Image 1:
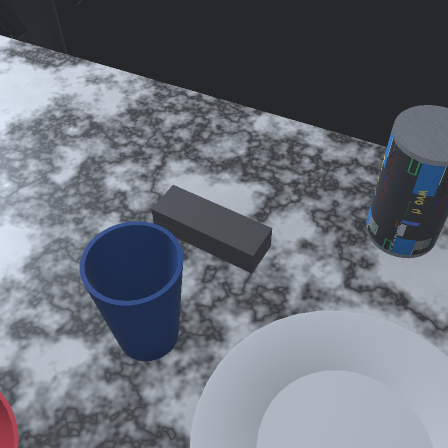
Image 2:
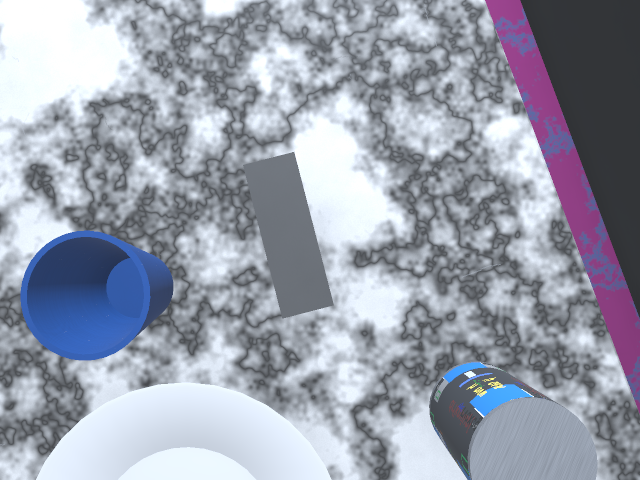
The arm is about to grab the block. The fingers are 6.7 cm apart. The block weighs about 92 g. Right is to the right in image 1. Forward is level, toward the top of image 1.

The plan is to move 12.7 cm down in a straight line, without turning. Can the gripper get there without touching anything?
No
